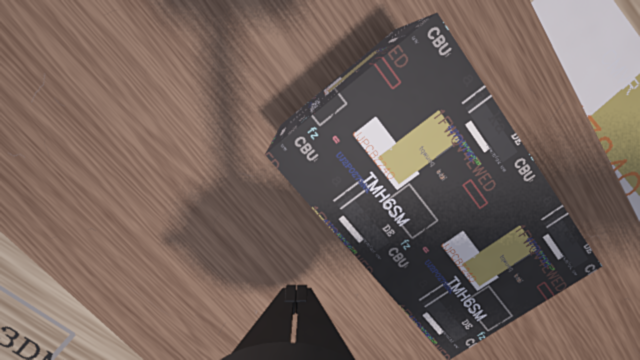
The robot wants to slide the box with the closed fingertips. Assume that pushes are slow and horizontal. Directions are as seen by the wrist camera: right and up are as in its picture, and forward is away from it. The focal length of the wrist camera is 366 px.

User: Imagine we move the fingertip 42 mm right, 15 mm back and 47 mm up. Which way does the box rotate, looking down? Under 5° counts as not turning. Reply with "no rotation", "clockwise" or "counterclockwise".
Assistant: clockwise
